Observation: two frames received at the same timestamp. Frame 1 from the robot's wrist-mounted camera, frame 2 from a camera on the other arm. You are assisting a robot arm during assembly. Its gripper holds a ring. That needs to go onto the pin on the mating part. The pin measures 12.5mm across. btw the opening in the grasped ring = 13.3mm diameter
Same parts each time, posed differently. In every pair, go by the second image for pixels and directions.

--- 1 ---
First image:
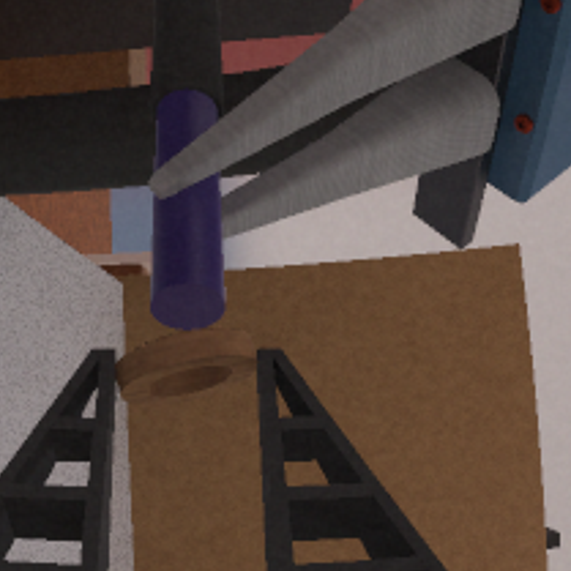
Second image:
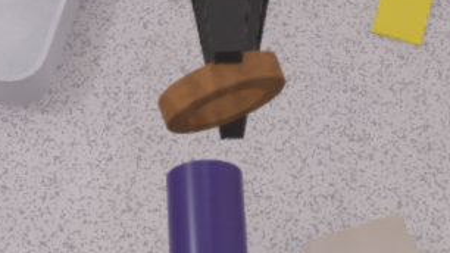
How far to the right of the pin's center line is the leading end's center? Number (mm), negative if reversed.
+4.4

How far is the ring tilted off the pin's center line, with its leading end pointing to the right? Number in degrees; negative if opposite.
+17

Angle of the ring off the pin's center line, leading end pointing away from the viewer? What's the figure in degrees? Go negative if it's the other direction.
+13
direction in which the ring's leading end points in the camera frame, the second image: [0.35, 0.94, -0.07]

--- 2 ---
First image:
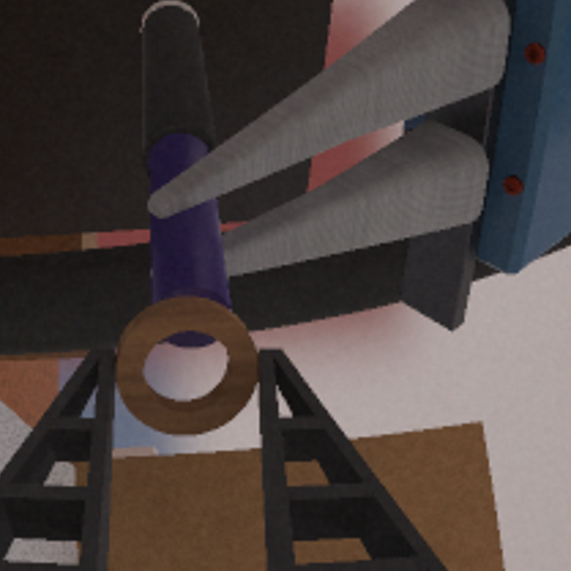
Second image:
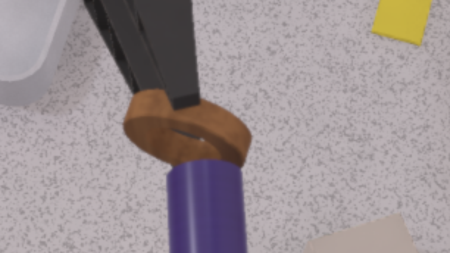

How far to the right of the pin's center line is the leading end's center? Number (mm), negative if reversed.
-3.3

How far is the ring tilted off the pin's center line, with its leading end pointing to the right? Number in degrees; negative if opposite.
-20

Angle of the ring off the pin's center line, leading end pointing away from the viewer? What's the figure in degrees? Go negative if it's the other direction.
+5
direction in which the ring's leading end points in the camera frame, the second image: [-0.29, 0.94, -0.19]

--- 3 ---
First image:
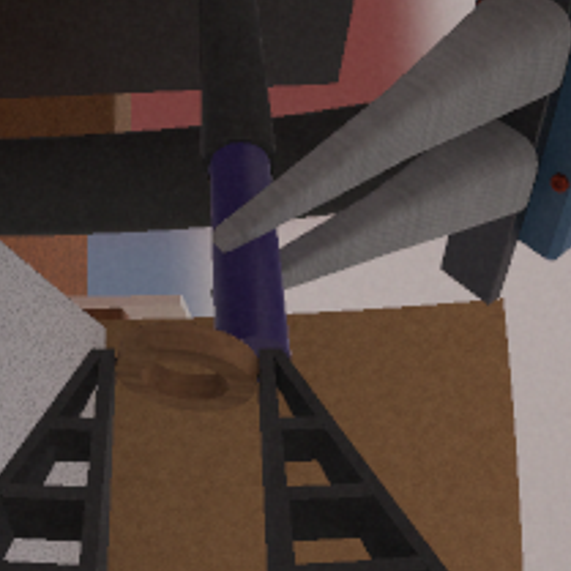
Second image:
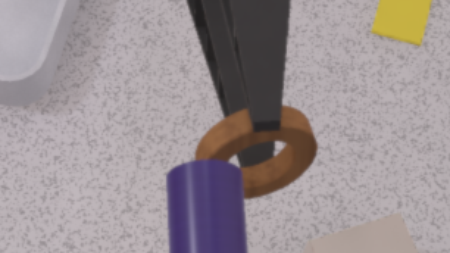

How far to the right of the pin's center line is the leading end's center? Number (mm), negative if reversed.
+9.5

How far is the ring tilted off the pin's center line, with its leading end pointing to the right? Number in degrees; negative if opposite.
+12

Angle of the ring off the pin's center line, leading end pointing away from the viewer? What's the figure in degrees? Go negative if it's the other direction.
-8
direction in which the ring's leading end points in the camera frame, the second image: [0.24, 0.87, -0.43]
